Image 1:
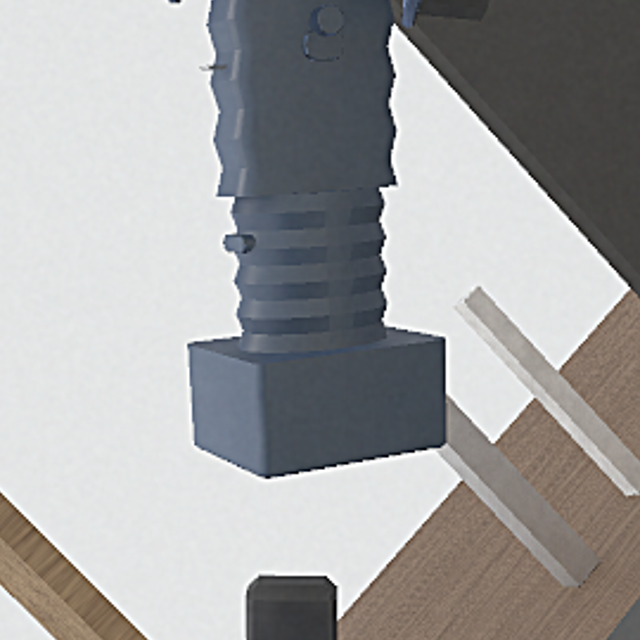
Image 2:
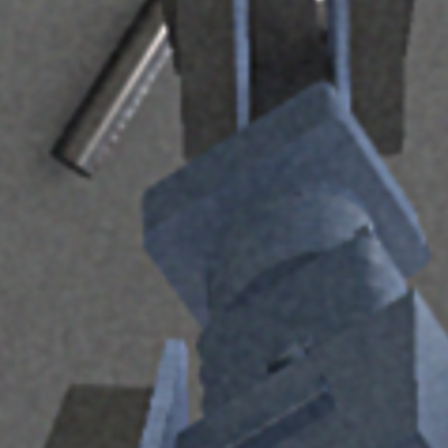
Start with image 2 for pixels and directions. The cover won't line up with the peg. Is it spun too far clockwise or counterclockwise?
It's spun 31° too far counterclockwise.

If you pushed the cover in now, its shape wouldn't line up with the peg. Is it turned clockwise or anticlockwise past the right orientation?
It's turned anticlockwise past it.

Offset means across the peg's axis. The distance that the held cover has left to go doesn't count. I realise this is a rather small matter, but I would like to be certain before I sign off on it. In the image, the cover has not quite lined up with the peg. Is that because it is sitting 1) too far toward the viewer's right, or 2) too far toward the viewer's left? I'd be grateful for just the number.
2

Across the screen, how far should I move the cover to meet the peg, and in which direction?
2.2 mm to the right

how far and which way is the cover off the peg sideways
2.2 mm left

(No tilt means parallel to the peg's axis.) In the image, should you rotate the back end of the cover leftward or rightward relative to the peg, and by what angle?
Leftward, 2°

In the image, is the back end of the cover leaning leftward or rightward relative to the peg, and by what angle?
Rightward, 2°
